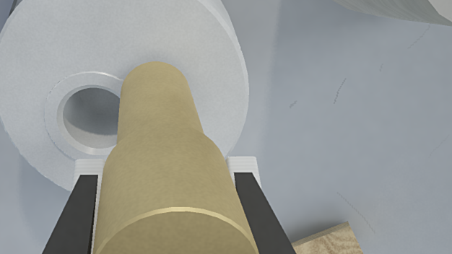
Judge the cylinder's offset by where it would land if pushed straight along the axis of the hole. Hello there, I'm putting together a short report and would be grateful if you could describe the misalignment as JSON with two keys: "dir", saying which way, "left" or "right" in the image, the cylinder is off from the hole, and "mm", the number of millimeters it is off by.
{"dir": "right", "mm": 19}
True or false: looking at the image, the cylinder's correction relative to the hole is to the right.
False
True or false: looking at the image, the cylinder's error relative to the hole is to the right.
True
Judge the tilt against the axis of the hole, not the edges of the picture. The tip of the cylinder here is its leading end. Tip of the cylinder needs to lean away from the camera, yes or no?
No
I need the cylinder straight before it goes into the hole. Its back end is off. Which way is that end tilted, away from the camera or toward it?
Toward the camera.
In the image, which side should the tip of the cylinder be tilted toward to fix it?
Right
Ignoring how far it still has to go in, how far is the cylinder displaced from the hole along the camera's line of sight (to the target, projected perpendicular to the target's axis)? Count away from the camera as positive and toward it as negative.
-19 mm
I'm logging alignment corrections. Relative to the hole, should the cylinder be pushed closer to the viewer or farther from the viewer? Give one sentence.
It should be pushed farther from the viewer.
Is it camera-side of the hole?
Yes.
